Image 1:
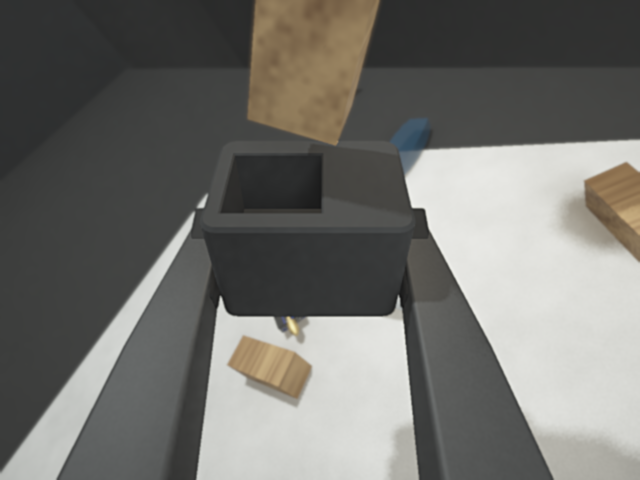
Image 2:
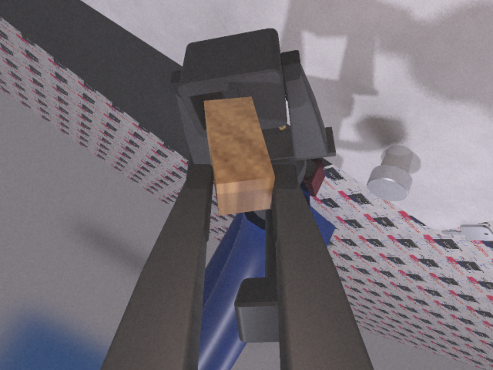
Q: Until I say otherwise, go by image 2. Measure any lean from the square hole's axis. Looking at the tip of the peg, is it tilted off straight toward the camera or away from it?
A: Away
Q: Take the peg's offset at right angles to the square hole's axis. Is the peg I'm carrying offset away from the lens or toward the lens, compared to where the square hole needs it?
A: It's offset toward the lens.
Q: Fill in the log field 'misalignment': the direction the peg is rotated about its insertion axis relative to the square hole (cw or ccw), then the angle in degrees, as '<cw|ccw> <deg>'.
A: cw 13
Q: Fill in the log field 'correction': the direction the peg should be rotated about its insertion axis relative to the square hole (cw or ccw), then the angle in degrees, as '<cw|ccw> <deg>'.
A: ccw 13
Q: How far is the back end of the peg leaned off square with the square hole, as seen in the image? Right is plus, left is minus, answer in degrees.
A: 10°
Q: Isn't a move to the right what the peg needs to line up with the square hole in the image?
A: No
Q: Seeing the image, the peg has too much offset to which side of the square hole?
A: The right
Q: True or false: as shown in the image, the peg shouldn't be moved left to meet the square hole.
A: False
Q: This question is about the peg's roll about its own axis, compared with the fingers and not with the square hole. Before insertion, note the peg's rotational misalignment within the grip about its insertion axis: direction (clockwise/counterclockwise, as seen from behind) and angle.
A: Clockwise, 2°
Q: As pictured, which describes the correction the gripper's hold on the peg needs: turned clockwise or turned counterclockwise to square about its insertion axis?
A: It needs to be turned counterclockwise.
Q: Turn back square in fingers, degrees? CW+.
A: -2°
